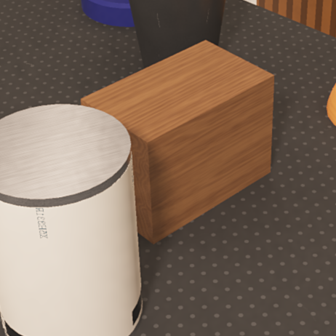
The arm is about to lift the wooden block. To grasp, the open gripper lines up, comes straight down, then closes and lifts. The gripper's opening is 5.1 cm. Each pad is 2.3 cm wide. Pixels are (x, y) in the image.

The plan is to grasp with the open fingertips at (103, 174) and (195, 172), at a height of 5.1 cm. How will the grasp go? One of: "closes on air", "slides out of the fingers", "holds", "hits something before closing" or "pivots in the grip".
slides out of the fingers
